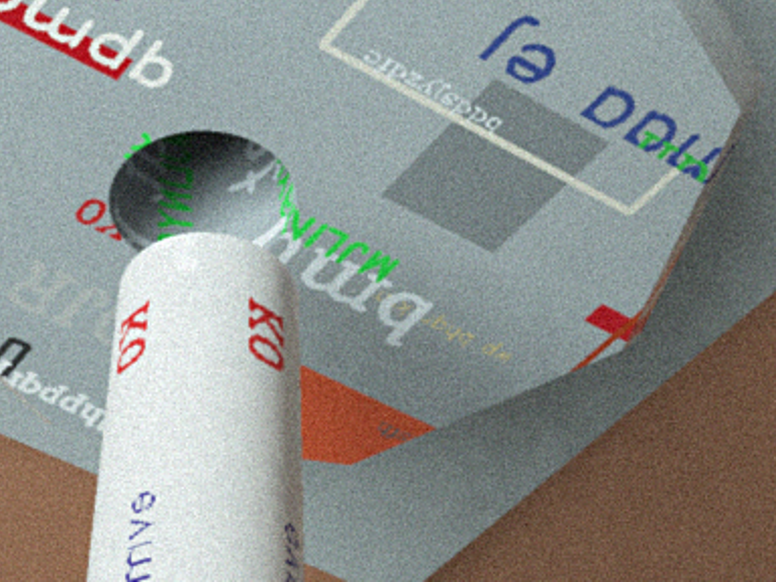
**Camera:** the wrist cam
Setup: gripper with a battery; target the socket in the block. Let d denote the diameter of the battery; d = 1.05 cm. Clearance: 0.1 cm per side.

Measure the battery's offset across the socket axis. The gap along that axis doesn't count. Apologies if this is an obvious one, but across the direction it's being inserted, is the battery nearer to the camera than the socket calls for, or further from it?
nearer
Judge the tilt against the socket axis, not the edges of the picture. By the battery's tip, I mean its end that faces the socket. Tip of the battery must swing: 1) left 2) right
1
